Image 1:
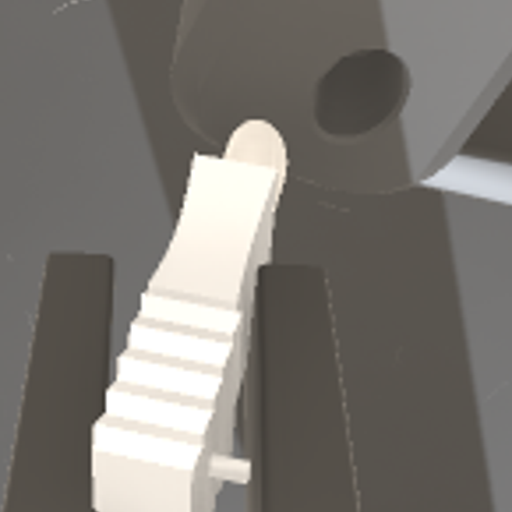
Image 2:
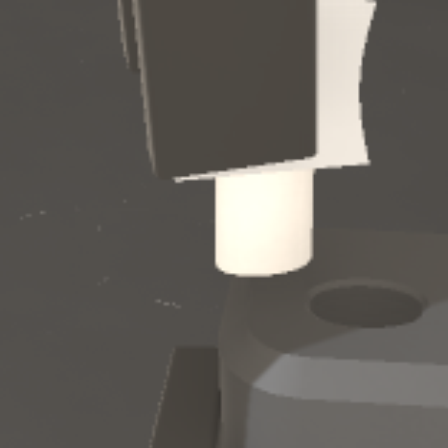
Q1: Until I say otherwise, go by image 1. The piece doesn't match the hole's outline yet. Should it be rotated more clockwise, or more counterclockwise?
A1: It should be rotated more clockwise.
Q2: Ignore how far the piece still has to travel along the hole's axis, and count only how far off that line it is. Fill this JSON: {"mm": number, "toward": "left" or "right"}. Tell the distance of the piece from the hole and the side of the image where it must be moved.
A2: {"mm": 7.3, "toward": "right"}
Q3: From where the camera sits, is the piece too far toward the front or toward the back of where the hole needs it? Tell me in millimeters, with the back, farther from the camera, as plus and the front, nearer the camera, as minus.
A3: +7.1 mm
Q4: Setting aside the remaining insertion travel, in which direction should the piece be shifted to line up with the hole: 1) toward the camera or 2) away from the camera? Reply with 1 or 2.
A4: 1
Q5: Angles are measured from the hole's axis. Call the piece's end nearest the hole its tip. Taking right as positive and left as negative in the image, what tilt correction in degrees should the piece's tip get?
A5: -7°
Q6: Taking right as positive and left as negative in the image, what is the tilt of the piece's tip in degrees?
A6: 7°
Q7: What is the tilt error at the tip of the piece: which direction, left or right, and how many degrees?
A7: Right, 7°
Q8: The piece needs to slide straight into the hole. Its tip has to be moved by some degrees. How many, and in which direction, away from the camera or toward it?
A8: 3 degrees, toward the camera.
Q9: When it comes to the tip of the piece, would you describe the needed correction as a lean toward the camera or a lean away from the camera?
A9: Toward
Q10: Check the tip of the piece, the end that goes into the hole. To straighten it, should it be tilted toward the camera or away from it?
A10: Toward the camera
